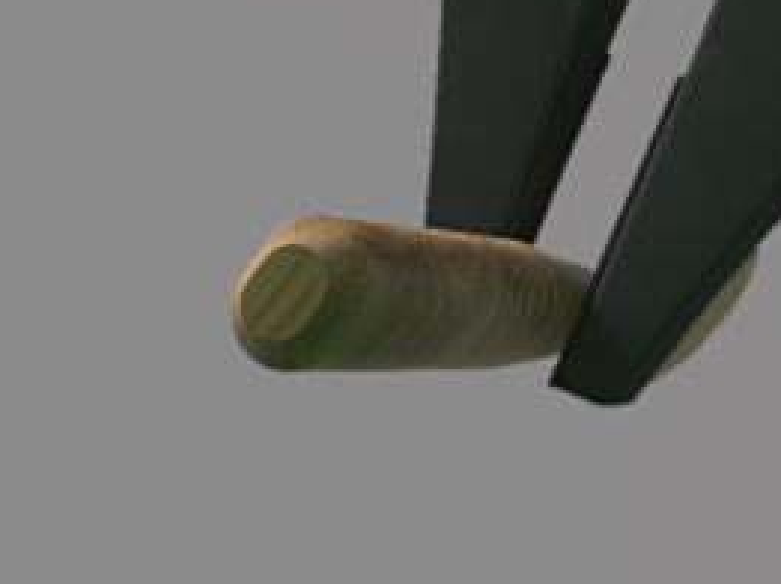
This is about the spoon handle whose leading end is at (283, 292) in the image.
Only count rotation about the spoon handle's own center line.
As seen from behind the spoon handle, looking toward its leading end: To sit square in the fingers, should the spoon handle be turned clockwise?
Yes
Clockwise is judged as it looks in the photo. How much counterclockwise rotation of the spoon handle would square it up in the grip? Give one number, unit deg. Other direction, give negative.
18
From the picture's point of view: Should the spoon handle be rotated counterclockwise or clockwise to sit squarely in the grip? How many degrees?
Counterclockwise, 18 degrees
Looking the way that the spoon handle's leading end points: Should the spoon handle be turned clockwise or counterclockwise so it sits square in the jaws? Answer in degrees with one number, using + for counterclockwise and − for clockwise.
-18
